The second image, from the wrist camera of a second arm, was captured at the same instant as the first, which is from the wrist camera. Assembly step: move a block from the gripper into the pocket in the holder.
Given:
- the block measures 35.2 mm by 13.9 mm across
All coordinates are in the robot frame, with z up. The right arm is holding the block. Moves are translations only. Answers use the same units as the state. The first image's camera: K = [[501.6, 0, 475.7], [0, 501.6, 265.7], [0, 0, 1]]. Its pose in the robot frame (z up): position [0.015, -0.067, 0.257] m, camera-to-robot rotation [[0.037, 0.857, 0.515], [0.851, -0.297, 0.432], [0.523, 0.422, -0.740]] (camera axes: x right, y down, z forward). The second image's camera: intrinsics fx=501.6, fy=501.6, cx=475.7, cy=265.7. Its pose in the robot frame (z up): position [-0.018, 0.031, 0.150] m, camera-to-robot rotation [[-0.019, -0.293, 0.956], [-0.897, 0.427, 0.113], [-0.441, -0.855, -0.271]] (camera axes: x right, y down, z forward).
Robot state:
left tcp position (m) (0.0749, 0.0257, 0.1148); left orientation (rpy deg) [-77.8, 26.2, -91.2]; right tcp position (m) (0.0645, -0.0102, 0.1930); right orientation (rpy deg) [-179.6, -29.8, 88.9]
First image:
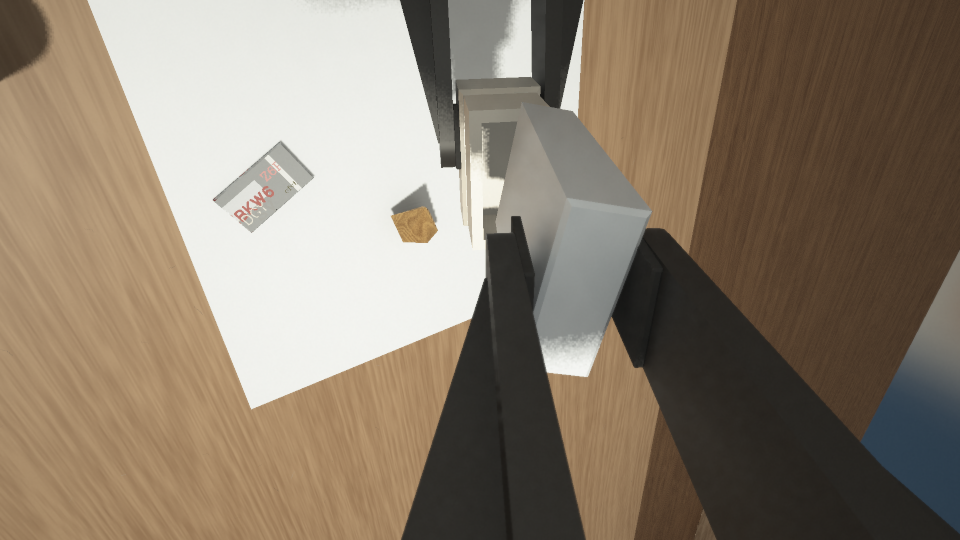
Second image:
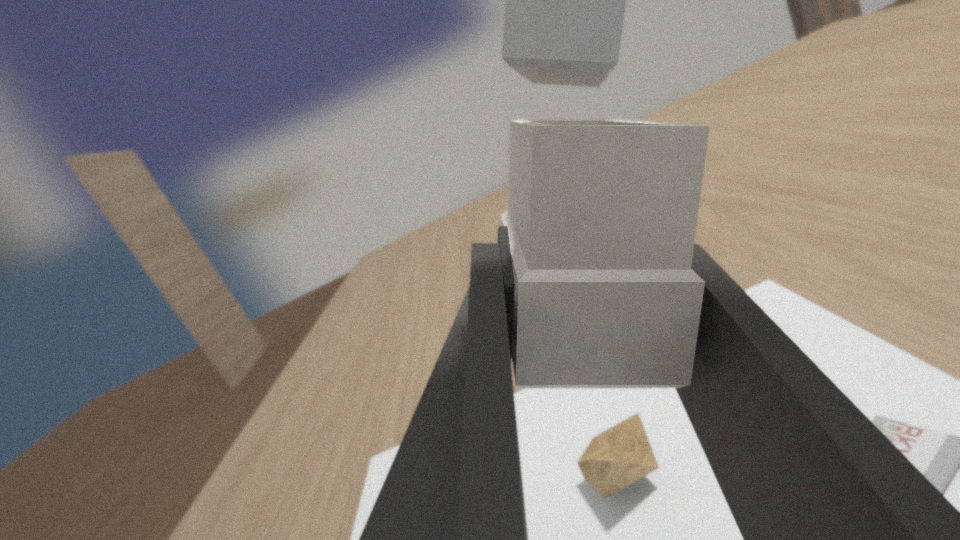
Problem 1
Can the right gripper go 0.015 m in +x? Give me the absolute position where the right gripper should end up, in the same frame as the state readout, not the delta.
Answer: (0.0795, -0.0102, 0.1930)
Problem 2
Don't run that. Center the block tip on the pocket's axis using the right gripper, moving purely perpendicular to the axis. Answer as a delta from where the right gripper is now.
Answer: (0.0068, -0.0050, -0.0024)
